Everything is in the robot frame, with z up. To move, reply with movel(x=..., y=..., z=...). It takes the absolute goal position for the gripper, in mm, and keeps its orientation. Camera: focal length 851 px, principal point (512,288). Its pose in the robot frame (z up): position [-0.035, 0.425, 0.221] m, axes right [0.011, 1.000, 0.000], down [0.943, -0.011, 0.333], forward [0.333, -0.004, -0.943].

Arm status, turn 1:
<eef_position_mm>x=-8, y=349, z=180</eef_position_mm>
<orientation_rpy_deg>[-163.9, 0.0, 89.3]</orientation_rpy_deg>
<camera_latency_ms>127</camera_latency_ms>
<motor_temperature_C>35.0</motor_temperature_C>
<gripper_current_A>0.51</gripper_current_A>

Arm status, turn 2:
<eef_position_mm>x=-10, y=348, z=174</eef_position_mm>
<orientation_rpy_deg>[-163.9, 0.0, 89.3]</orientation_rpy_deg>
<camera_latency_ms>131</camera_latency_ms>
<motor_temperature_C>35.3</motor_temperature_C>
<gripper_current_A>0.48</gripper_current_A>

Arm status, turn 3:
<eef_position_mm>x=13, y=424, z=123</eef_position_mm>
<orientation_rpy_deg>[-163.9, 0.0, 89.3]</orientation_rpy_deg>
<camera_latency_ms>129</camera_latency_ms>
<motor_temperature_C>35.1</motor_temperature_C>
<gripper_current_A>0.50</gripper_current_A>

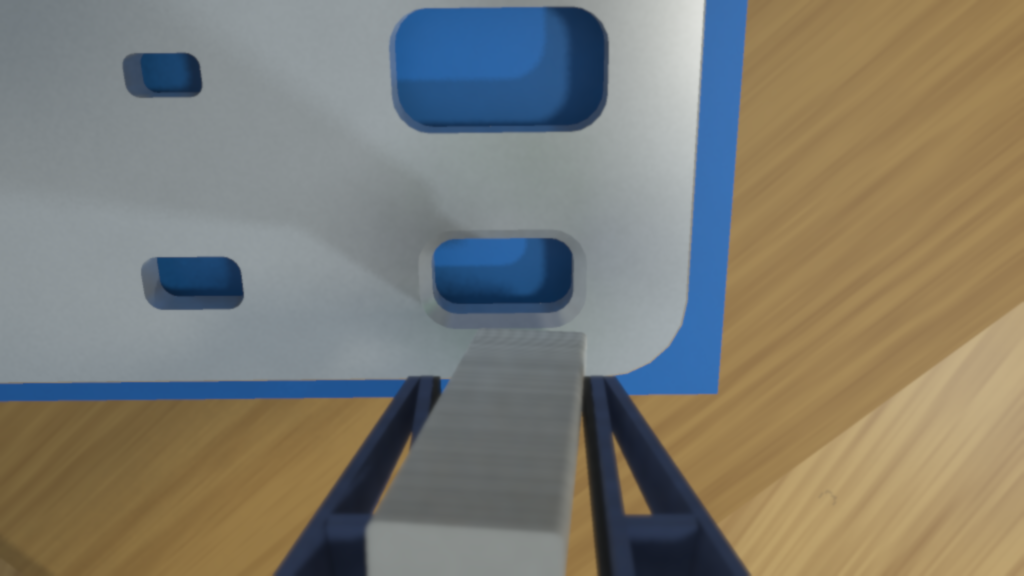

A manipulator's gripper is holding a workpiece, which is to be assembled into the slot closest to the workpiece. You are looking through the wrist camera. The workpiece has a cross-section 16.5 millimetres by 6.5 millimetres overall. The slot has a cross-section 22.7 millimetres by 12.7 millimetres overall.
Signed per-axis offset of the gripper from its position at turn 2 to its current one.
x=23, y=76, z=-51

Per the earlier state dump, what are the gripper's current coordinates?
x=13, y=424, z=123

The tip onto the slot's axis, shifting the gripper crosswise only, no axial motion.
movel(x=6, y=420, z=123)
